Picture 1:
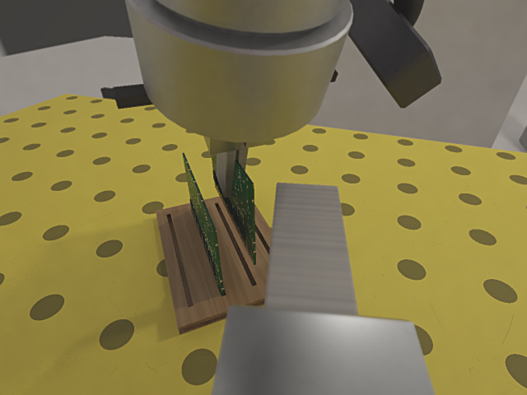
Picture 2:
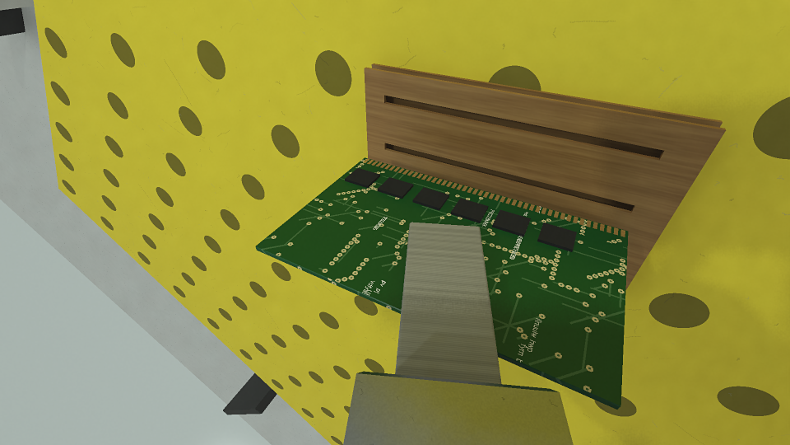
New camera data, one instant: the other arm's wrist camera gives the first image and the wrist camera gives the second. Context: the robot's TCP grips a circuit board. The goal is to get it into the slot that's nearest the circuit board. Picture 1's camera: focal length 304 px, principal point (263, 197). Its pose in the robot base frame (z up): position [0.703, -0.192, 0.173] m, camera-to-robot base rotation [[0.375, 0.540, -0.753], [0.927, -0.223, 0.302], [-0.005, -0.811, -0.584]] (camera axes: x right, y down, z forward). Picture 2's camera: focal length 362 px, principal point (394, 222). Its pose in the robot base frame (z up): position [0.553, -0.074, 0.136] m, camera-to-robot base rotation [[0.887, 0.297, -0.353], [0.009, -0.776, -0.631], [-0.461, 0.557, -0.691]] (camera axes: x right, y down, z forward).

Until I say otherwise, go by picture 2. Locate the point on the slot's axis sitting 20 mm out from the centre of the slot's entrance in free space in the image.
(478, 199)

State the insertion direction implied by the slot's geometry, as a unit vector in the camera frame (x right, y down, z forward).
[0.46, -0.56, 0.69]

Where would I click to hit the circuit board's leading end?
(478, 191)

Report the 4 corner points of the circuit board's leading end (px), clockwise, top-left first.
(370, 158), (619, 228), (617, 232), (370, 162)

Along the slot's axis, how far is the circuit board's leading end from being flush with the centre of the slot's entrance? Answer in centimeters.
1.7 cm

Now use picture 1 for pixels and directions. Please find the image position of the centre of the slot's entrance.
(232, 237)

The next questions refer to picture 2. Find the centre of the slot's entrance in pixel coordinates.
(493, 174)

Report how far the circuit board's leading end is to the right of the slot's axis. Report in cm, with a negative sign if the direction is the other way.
-0.2

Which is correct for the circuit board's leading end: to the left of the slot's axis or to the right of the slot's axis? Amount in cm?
0.2 cm left

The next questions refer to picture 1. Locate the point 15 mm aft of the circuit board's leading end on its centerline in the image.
(231, 204)

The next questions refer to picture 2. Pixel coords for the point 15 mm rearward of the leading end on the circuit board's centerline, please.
(465, 212)

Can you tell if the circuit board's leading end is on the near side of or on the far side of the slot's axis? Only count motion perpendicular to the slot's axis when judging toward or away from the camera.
near side

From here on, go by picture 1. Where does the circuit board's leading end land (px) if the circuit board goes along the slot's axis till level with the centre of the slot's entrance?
(233, 236)

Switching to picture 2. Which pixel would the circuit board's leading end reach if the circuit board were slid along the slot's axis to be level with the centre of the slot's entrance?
(491, 170)

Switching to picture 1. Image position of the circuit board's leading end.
(232, 220)
